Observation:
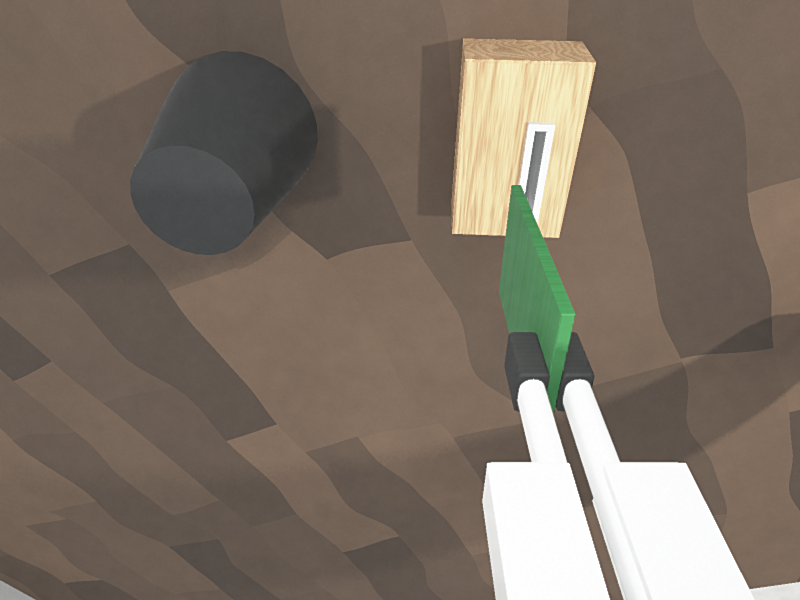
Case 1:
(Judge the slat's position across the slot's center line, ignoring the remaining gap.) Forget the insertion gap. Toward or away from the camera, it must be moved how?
Away from the camera
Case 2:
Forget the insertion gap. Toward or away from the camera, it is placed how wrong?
Too much toward the camera
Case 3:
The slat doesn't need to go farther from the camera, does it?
Yes, it does.
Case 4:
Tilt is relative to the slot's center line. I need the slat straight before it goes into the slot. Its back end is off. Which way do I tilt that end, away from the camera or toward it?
Away from the camera.
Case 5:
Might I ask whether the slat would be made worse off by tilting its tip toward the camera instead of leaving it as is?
No
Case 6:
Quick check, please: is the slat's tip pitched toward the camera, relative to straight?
No
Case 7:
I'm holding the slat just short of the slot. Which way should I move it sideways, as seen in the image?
Right.
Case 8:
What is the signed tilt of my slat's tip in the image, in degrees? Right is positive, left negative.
-4.5°
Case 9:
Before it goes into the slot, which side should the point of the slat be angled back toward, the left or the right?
It should be angled back toward the right.
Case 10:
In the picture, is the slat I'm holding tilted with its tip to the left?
Yes
